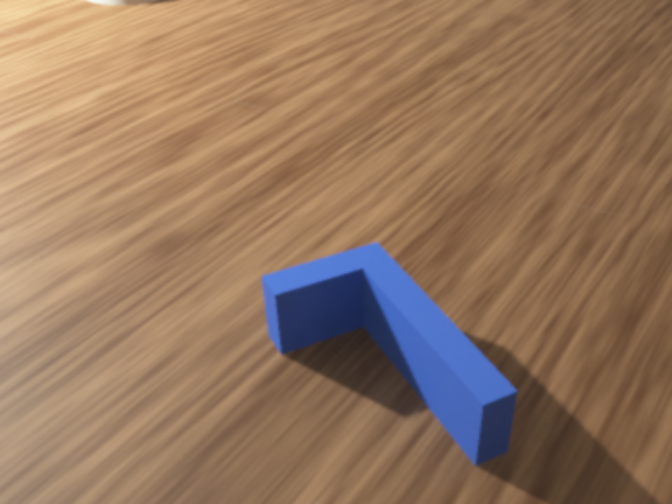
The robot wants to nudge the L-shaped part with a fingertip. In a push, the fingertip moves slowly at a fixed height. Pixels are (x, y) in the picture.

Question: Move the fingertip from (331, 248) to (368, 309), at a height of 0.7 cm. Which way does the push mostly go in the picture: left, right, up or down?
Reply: down

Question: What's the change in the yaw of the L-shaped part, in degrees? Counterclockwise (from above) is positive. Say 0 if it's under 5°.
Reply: 0
